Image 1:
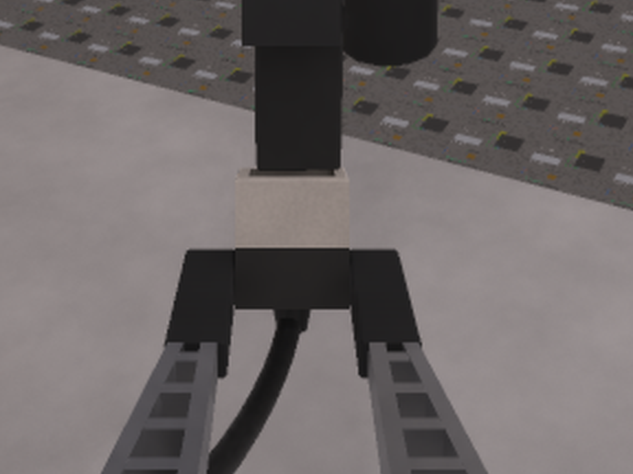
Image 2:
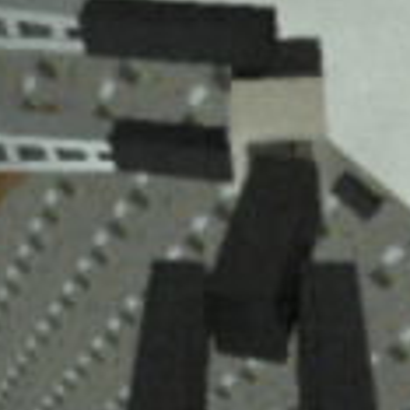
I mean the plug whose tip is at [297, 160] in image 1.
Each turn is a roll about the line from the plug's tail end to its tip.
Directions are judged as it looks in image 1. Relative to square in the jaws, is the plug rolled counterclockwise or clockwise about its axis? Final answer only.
Counterclockwise

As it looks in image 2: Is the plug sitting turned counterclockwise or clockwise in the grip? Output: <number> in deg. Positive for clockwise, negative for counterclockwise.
-8

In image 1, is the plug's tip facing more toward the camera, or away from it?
Away

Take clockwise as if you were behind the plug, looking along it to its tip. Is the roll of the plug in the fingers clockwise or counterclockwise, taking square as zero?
Counterclockwise
